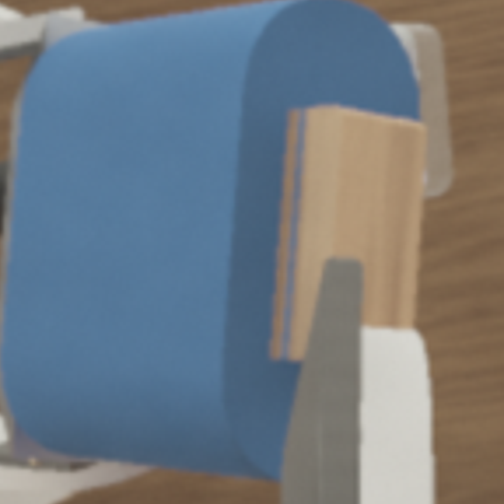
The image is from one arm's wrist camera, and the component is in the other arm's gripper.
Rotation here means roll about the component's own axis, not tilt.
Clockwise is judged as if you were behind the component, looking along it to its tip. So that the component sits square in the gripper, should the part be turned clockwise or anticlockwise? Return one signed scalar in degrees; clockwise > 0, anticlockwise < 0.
19

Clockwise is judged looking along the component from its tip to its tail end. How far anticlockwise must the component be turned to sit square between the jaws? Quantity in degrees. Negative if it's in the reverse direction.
19

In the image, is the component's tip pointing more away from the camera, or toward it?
Toward

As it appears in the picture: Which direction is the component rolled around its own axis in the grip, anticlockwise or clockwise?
Clockwise
